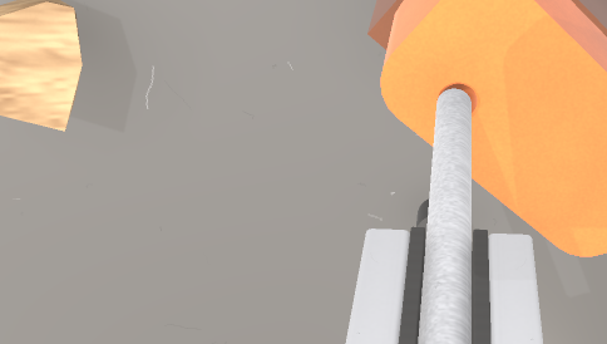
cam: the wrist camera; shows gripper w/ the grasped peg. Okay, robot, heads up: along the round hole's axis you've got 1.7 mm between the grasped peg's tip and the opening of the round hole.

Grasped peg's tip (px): [454, 104]
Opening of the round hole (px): [458, 102]
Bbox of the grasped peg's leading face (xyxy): [436, 88, 471, 120]
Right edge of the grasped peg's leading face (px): [471, 105]
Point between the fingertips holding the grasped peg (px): [448, 249]
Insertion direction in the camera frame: [0.03, -0.64, 0.77]
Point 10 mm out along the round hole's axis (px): [457, 123]
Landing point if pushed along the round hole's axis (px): [454, 101]

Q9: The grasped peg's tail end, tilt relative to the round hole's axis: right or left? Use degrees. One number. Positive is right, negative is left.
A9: 0

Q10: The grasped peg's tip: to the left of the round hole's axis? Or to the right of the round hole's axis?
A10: Left

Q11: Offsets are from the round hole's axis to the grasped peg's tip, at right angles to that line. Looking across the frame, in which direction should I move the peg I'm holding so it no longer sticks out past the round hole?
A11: To the right.
